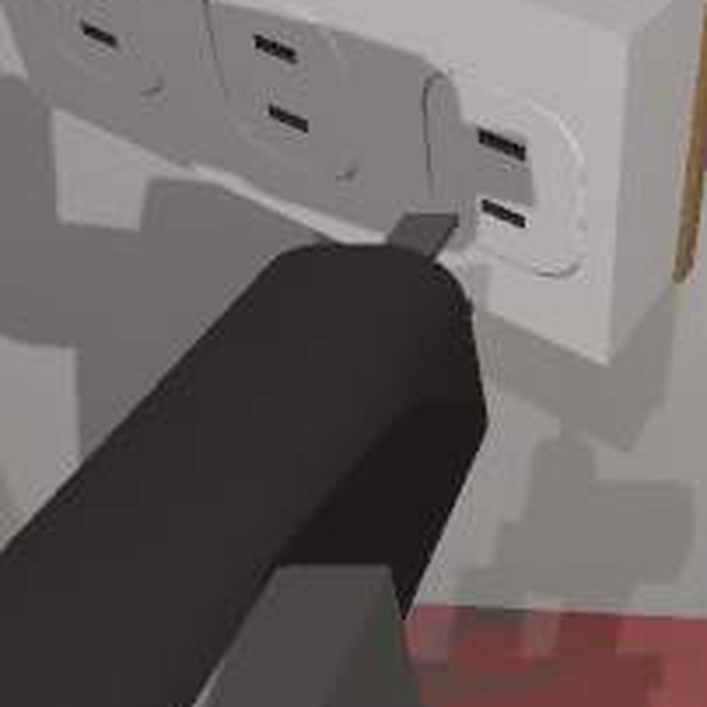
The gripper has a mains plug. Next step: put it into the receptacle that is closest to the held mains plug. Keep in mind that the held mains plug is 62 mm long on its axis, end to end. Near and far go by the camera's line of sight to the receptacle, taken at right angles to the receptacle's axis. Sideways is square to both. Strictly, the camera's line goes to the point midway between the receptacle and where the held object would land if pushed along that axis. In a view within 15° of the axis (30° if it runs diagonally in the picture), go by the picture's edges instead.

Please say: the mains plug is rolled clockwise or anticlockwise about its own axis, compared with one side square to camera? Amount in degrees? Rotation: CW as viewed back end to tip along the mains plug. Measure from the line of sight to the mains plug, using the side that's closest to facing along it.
35 deg anticlockwise
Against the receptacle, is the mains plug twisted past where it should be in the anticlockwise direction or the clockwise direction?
anticlockwise
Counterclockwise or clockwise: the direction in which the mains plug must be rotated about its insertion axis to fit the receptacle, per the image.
clockwise
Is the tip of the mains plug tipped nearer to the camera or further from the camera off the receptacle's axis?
further
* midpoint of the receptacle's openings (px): (502, 180)
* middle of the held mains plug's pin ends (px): (441, 260)
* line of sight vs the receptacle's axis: 55 deg
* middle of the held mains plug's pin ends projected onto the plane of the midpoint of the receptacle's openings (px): (512, 192)
